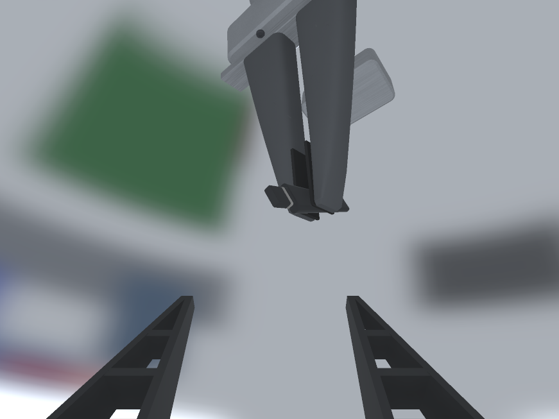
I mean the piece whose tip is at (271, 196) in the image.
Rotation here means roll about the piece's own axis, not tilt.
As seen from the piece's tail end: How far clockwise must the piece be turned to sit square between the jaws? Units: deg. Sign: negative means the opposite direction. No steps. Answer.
-18.4
